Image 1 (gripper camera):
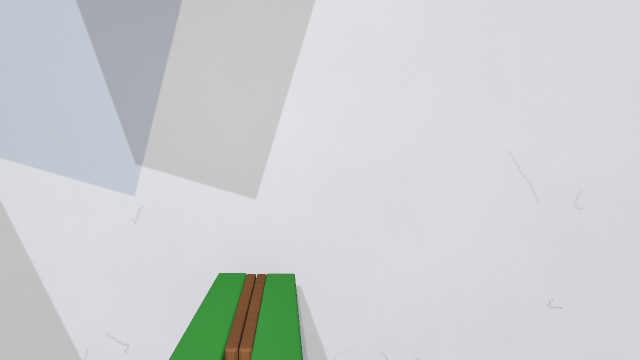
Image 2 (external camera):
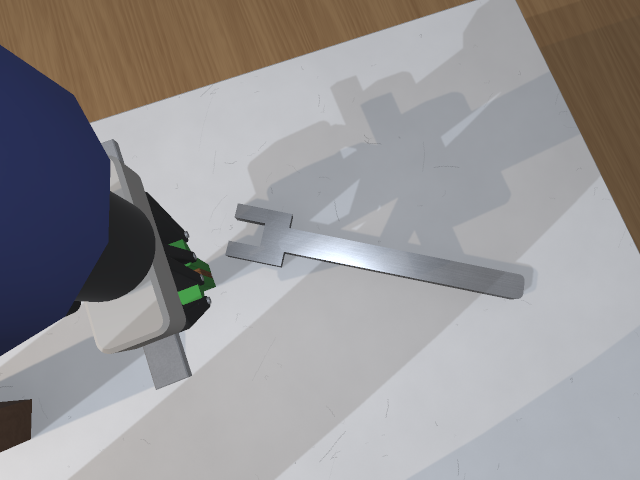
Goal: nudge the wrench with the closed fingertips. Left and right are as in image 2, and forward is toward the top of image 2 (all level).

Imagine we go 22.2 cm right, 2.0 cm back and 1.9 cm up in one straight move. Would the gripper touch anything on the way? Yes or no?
No
